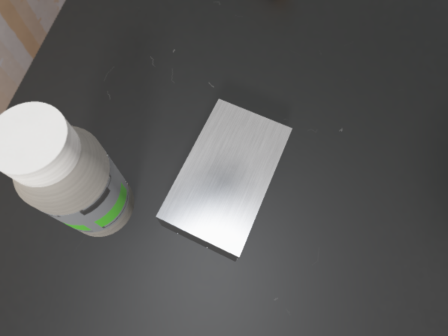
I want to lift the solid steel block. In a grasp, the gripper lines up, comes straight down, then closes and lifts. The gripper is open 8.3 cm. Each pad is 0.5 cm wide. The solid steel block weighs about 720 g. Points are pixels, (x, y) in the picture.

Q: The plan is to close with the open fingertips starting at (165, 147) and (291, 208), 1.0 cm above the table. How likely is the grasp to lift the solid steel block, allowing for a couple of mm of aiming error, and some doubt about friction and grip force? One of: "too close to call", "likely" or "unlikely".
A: likely
